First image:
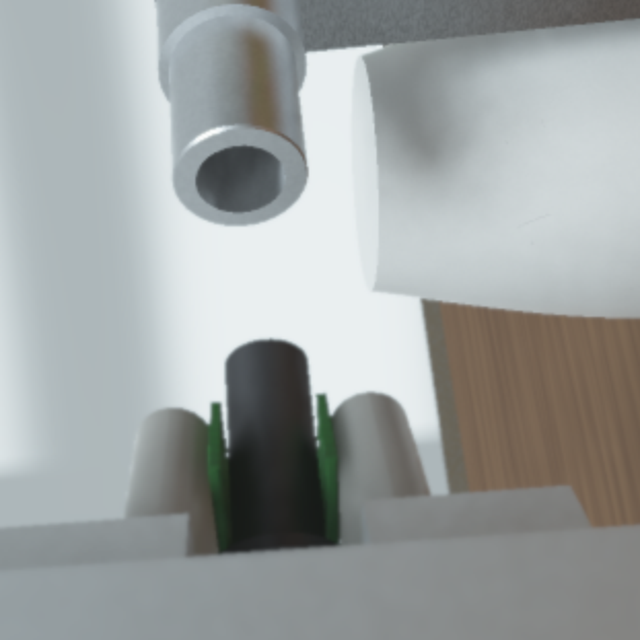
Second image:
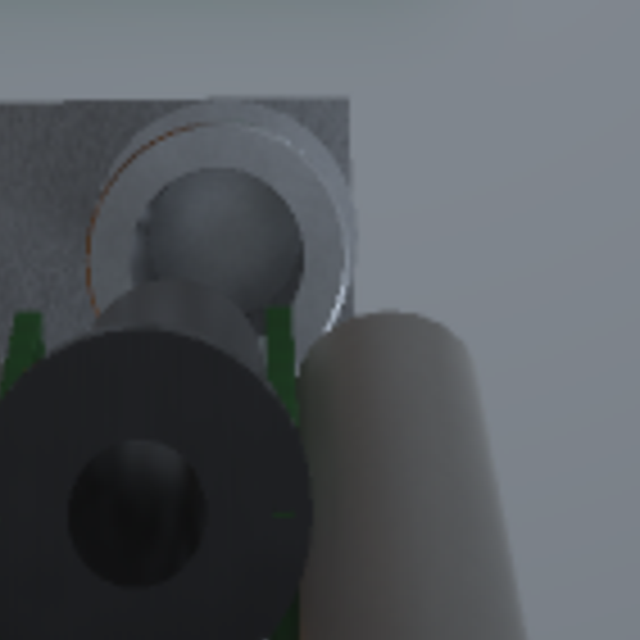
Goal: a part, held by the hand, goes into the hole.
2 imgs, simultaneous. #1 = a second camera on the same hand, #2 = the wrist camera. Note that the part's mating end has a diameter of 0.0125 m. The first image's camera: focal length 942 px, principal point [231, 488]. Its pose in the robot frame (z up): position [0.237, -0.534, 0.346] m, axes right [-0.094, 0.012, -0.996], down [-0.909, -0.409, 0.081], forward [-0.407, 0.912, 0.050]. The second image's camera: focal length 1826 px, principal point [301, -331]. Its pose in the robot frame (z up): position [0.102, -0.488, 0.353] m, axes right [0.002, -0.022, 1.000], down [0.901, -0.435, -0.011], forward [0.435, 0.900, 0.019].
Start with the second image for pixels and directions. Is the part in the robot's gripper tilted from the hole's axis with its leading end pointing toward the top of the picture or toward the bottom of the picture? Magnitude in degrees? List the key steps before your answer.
Leading end at [170, 377]
30 mm back along its center line: [142, 493]
If it were straight, that would be at [138, 463]
The difference has a component of 29.5 px toward the bottom of the picture
At about 21.54 px/mm, that's 29.5 / 21.54 = 1.4 mm
Its rear end leans asin(1.4 / 30) = 3° that way, so its leading end points toward the top of the picture
So: 3° up

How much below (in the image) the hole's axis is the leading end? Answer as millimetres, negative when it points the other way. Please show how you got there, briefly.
Leading end at [170, 377], hole at [217, 257]
Gap along the axis ≈ 40.9 mm
Pushed straight in, it lands at [195, 310]
Its miss has a component of 53.1 px toward the bottom of the picture
Scale that way ≈ 11.93 px/mm
Offset = 53.1 / 11.93 = 4.5 mm
So: 4.5

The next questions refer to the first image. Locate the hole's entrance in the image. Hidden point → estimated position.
[240, 180]

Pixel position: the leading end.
[266, 364]

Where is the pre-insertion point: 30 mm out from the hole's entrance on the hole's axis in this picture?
[250, 323]

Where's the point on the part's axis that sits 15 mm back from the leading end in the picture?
[272, 451]

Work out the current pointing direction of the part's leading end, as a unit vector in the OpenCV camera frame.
[-0.04, -0.87, 0.49]

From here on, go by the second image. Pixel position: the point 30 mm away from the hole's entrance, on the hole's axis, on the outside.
[205, 290]

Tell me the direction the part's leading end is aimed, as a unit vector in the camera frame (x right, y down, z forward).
[-0.02, 0.19, 0.98]

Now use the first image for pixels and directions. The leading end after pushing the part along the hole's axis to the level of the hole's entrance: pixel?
[250, 159]

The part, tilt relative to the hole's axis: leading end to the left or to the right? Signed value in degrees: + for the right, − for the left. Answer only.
0

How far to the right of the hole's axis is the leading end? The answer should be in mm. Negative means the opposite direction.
1.8

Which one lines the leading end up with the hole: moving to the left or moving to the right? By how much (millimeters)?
1.8 mm left
